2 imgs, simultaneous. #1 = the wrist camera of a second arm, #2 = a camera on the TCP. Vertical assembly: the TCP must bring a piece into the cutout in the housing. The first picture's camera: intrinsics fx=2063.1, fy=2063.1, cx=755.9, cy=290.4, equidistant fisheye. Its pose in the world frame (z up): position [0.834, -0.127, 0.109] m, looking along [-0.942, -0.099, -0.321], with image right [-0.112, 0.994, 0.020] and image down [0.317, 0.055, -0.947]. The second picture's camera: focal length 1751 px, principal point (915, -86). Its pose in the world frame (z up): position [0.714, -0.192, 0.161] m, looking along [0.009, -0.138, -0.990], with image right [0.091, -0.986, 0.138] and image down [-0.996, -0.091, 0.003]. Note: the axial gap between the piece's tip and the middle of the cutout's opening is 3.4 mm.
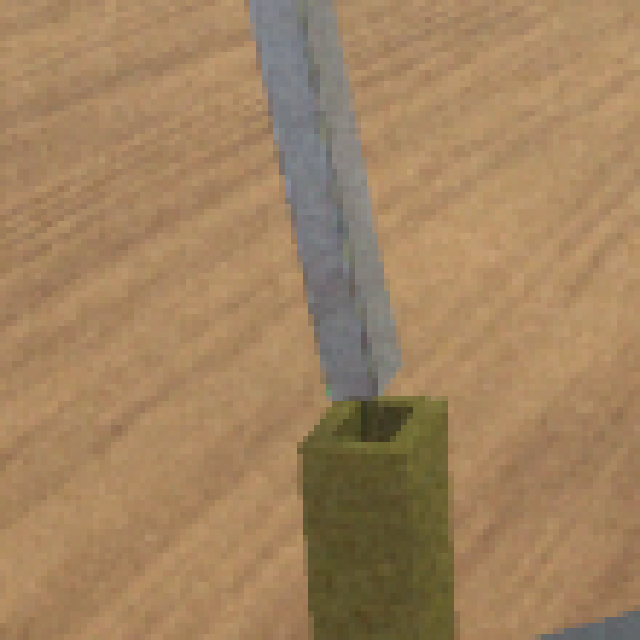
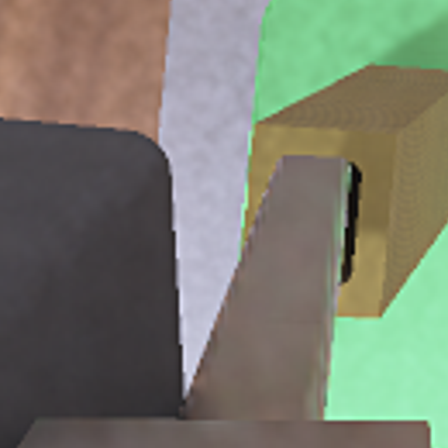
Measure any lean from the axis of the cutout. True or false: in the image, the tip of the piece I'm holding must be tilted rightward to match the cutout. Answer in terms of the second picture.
True
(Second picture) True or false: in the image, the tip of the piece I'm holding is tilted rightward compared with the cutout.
False
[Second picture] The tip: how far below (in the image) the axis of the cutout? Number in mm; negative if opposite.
-1.0
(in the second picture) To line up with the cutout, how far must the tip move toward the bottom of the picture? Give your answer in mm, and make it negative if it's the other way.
1.0
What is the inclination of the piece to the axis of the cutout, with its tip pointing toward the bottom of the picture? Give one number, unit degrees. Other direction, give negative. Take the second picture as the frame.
-1
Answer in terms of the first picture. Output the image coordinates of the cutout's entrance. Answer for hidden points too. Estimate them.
(374, 422)
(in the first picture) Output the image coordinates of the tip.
(366, 385)
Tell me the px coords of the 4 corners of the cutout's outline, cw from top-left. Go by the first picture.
(358, 401), (417, 405), (390, 443), (329, 439)
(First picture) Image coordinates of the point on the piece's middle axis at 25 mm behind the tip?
(303, 66)
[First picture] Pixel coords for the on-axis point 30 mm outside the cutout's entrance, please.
(359, 39)
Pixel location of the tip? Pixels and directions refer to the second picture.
(309, 215)
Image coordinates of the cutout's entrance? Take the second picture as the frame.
(317, 222)
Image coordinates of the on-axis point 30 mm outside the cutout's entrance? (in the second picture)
(183, 340)
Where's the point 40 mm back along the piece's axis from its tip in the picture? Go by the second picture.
(267, 401)
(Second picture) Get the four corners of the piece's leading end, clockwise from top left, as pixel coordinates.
(277, 153), (352, 156), (340, 276), (265, 274)
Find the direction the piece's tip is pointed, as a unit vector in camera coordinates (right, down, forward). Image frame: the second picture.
[-0.29, -0.01, 0.96]
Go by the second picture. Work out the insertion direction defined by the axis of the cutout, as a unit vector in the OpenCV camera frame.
[-0.14, 0.00, 0.99]
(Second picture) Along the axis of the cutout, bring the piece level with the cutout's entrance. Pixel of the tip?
(320, 205)
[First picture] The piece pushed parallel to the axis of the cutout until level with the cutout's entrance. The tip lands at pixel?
(368, 427)
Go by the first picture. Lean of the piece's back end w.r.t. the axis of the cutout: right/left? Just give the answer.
Left
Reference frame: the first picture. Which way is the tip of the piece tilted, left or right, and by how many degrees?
Right, 9 degrees
